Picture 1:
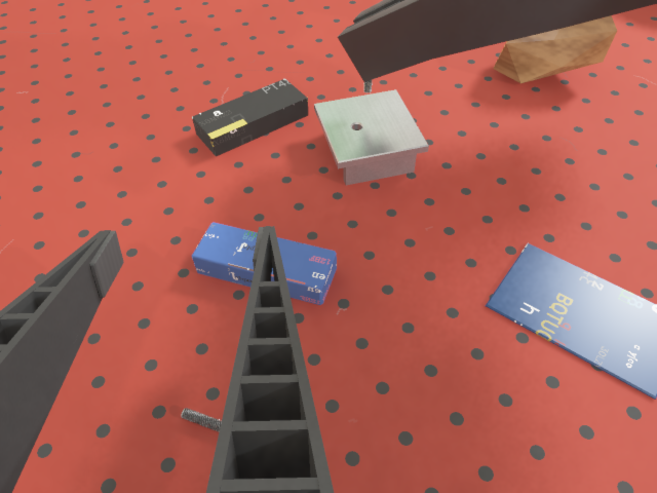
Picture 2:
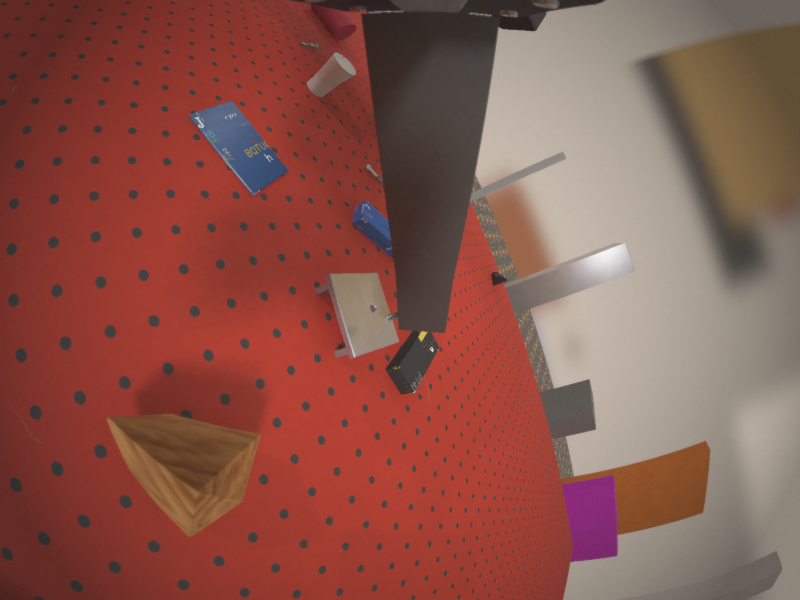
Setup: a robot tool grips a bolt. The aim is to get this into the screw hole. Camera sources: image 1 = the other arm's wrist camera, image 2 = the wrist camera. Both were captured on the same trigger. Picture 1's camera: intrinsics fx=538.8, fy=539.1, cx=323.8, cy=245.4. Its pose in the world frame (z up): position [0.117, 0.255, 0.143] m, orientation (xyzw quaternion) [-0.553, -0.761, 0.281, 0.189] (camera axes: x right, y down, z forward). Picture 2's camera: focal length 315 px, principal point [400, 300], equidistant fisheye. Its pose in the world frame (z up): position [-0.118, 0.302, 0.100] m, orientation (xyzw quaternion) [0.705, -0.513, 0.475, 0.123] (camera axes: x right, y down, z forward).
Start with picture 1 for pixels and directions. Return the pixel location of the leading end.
[367, 91]

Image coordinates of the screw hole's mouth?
[357, 126]

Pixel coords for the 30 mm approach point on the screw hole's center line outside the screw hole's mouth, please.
[359, 53]

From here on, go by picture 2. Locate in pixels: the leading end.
[387, 318]

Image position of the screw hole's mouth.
[373, 308]

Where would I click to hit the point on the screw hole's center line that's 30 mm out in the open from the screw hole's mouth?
[428, 286]

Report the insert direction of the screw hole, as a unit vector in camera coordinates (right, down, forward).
[-0.80, 0.31, 0.52]

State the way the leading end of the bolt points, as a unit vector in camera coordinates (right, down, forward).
[-0.78, 0.28, 0.56]

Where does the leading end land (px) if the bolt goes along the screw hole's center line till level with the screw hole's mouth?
[370, 324]

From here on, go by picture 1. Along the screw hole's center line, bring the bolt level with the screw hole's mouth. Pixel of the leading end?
[366, 112]

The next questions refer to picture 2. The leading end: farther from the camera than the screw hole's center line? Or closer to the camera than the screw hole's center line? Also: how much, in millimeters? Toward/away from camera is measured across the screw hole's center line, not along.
6.6 mm closer

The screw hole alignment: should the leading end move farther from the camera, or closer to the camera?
farther

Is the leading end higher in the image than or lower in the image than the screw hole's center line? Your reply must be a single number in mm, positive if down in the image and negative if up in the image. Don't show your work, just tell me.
+6.4
